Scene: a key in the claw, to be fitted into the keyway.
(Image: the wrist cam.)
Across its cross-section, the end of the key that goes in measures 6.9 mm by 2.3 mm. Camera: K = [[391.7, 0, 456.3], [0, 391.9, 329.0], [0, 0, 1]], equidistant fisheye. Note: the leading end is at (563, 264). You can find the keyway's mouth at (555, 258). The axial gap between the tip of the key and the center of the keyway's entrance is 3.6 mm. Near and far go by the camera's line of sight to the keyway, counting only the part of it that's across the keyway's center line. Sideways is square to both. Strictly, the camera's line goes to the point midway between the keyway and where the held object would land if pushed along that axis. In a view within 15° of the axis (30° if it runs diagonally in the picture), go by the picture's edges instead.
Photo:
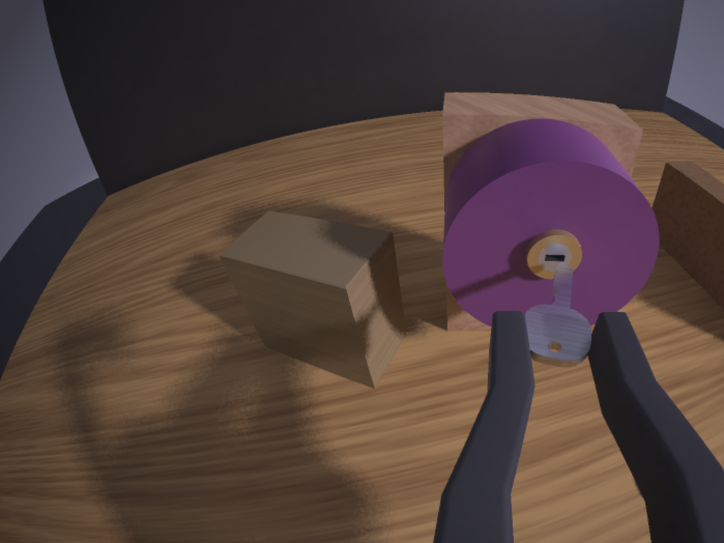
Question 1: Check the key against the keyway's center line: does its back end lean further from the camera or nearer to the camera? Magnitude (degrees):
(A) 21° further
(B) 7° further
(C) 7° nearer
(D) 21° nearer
C
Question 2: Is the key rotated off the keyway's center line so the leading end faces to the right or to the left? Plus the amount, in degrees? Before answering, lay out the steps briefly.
Leading end at (563, 264)
30 mm back along its center line: (557, 323)
If it were straight, that would be at (581, 326)
The difference has a component of 22.5 px to the left
At about 3.19 px/mm, that's 22.5 / 3.19 = 7.1 mm
Its back end leans asin(7.1 / 30) = 14° that way, so its leading end points to the right
=> right, 14°
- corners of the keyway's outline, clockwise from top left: (545, 254), (565, 255), (564, 261), (544, 261)
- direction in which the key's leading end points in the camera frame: [0.26, -0.72, 0.64]
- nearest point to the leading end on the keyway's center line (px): (556, 264)
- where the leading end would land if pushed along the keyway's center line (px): (561, 258)
